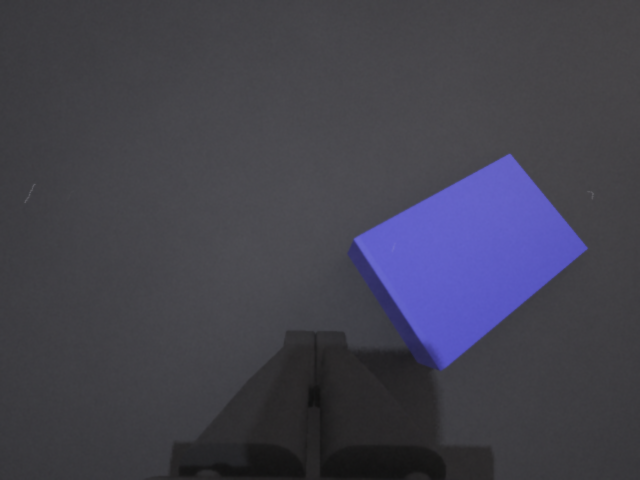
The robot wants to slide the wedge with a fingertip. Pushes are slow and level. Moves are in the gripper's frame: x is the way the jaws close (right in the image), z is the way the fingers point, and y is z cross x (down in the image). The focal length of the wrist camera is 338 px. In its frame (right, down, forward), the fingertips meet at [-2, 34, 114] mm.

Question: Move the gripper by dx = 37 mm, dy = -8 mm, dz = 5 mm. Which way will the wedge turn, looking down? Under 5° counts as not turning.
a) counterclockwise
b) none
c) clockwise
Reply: a

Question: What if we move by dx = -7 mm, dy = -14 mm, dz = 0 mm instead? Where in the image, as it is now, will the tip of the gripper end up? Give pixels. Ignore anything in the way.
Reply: [292, 301]

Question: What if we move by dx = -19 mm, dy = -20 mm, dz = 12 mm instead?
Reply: [263, 270]

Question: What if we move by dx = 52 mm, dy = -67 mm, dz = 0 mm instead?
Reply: [503, 135]
